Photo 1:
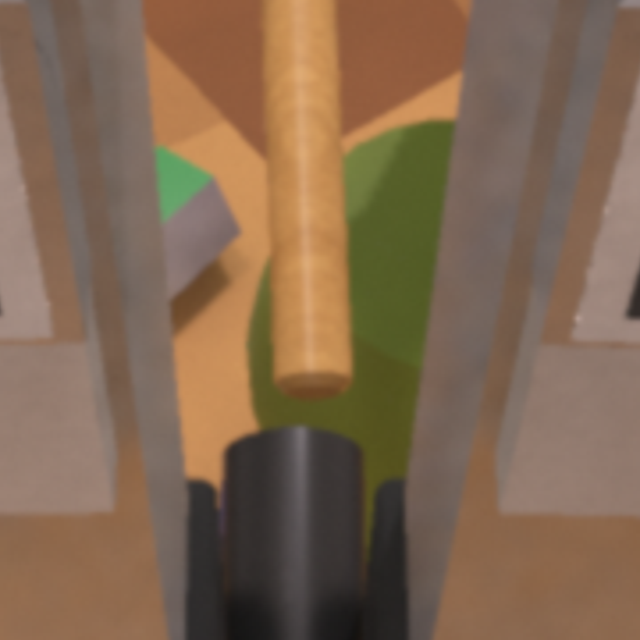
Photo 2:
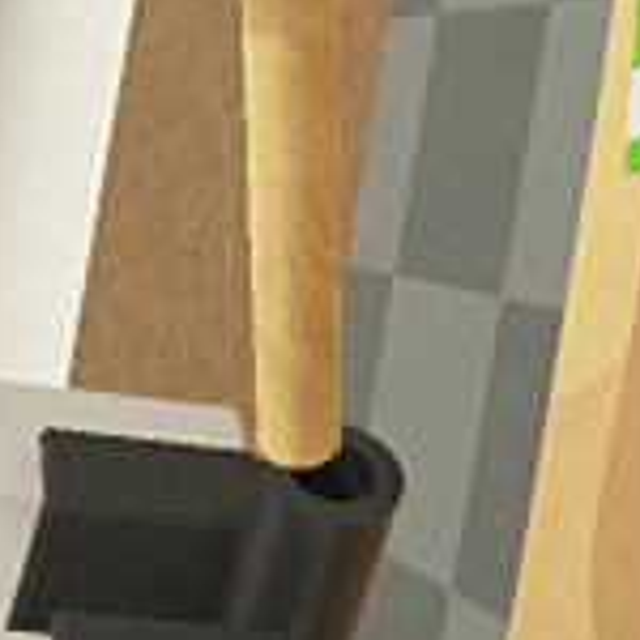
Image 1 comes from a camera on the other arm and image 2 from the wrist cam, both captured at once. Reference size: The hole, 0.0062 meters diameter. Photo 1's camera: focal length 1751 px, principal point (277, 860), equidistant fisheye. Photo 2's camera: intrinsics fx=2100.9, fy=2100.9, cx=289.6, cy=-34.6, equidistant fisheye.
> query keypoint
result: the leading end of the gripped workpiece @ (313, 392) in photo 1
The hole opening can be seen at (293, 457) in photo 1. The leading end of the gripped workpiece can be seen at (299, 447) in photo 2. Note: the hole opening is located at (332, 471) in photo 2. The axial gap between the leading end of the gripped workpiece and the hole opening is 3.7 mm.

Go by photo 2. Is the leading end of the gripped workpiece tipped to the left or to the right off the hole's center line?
Right
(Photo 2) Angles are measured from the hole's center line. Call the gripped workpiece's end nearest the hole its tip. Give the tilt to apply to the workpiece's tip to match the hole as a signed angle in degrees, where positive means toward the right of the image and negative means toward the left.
-12°
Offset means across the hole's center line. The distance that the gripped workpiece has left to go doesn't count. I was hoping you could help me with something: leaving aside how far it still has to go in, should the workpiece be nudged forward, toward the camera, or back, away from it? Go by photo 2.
back
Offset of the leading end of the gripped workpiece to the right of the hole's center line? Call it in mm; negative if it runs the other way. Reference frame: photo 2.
-3
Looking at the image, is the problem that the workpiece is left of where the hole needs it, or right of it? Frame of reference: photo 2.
It's left of it.
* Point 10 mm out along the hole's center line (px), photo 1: (292, 338)
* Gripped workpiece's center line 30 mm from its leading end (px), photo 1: (299, 21)
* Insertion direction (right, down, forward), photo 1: [0.00, 0.98, -0.20]
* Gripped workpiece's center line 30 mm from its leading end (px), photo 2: (292, 85)
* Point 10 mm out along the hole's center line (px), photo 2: (363, 368)
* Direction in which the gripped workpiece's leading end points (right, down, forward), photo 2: [0.02, 0.86, 0.51]
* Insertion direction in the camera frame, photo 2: [-0.19, 0.84, 0.51]
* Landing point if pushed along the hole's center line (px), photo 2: (289, 484)
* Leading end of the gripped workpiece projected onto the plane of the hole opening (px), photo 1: (314, 438)
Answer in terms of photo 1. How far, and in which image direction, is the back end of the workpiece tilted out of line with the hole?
2° to the left
